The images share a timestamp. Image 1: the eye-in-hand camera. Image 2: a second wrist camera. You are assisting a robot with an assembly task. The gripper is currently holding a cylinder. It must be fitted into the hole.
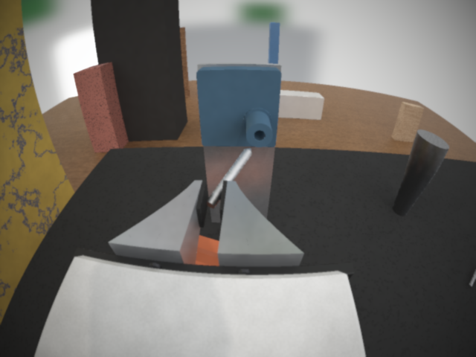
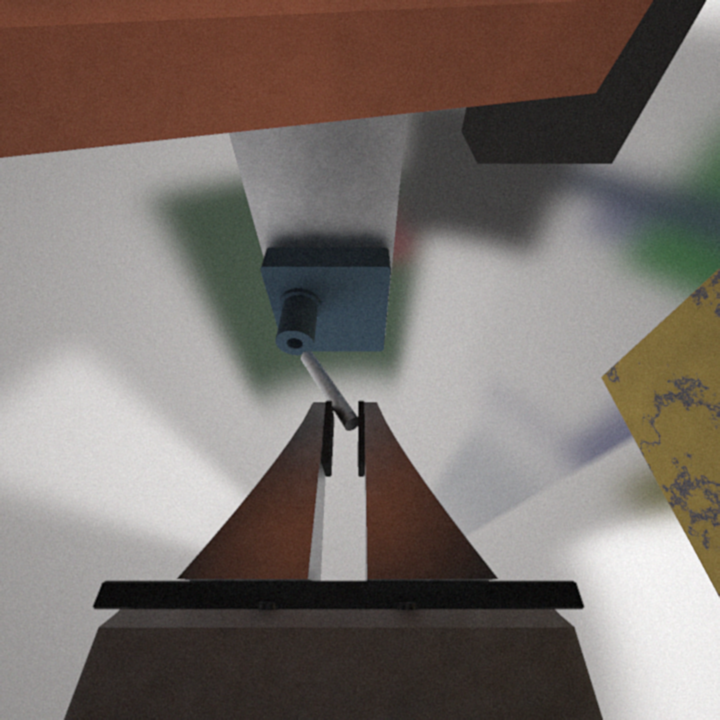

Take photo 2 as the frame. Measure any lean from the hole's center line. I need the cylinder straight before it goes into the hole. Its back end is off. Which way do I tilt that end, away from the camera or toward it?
Away from the camera.

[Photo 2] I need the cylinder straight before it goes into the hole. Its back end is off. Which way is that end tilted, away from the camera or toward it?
Toward the camera.

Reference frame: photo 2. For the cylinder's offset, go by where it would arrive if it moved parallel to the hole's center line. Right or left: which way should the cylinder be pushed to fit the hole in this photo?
It should be pushed to the left.

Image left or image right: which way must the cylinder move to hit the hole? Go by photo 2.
Image left

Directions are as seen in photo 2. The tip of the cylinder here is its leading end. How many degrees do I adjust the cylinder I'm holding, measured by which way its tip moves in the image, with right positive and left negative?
23°

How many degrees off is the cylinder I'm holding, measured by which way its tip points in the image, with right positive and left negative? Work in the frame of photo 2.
-23°

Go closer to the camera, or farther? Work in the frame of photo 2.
Farther.
